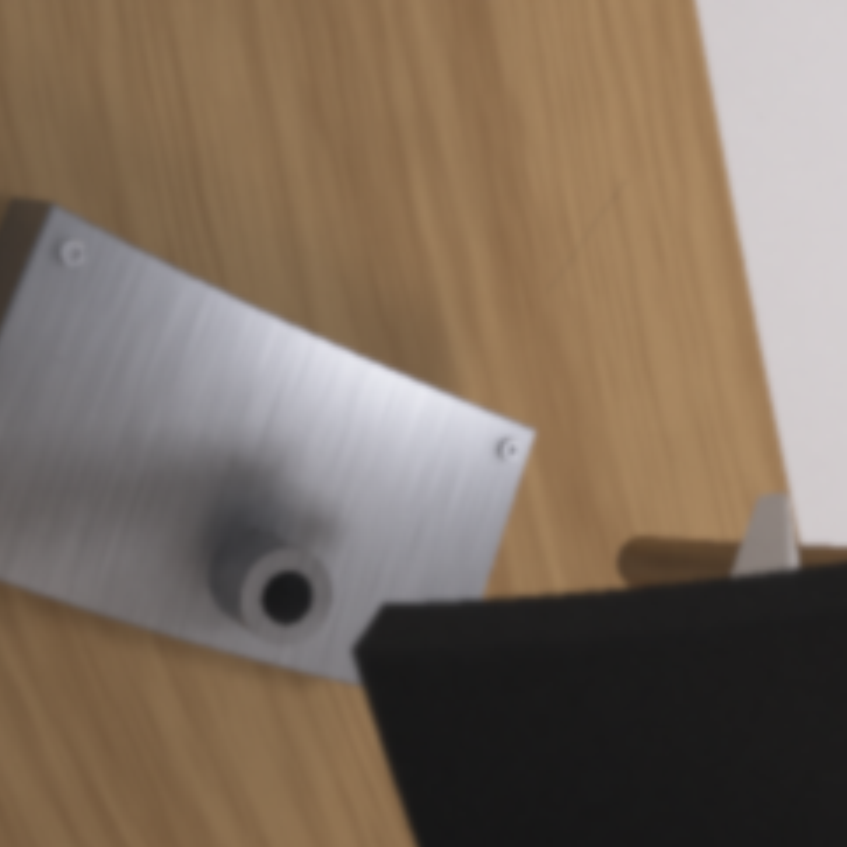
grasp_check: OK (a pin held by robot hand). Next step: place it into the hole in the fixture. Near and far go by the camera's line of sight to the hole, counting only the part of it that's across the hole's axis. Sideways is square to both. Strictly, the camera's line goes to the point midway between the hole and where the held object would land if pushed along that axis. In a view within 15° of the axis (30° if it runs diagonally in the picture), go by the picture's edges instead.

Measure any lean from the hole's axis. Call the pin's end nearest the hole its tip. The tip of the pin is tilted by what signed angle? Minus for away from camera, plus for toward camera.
+12°
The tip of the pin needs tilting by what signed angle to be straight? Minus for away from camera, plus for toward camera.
-12°
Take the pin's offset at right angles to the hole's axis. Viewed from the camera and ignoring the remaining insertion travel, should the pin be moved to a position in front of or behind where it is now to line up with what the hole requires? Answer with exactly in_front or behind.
in_front
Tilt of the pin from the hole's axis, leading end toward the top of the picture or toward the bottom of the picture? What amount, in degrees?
12° down
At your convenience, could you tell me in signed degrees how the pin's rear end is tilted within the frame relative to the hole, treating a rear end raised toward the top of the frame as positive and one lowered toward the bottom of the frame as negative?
+12°
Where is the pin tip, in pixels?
(620, 560)
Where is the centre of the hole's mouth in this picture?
(287, 597)
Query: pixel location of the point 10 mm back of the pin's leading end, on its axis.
(677, 565)
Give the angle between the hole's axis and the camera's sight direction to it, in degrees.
31
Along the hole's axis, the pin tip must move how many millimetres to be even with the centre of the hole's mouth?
29 mm
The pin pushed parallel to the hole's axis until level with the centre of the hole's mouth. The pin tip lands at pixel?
(505, 523)
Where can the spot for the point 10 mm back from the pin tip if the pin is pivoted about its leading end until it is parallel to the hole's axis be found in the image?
(666, 574)
